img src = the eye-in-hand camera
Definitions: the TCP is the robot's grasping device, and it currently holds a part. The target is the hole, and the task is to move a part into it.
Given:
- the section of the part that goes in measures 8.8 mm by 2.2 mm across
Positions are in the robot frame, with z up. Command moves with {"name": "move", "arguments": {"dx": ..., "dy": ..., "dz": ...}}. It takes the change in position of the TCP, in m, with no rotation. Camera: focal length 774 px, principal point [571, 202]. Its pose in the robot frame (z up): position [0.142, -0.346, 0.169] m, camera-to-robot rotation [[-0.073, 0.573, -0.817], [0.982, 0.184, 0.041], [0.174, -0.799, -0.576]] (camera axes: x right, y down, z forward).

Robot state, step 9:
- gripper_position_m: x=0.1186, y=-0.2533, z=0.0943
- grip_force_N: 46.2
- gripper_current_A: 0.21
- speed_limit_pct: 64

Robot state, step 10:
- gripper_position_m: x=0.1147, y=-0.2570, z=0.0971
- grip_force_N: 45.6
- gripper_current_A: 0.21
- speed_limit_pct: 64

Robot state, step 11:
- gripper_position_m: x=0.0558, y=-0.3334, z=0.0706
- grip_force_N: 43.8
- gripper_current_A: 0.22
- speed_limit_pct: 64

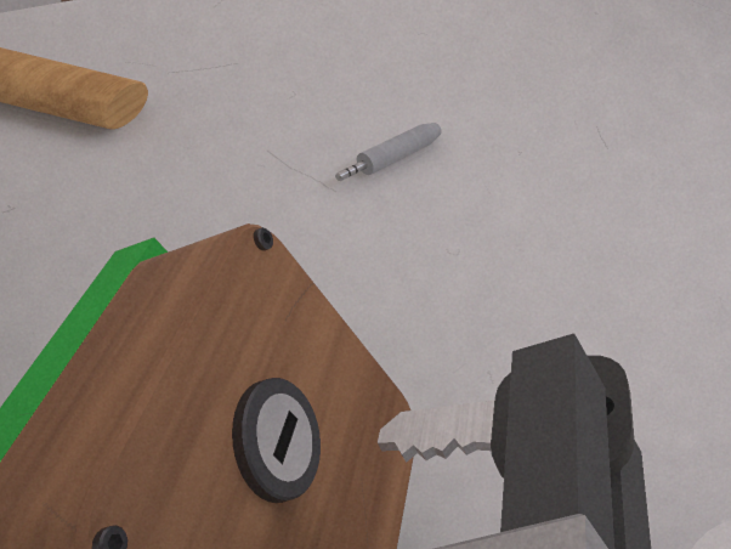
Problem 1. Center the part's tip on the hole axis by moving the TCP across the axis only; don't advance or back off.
{"name": "move", "arguments": {"dx": -0.0038, "dy": -0.0018, "dz": 0.0024}}
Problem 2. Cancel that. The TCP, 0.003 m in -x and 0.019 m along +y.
{"name": "move", "arguments": {"dx": -0.0030, "dy": 0.0190, "dz": 0.0000}}
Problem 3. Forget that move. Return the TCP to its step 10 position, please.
{"name": "move", "arguments": {"dx": 0.0589, "dy": 0.0764, "dz": 0.0265}}
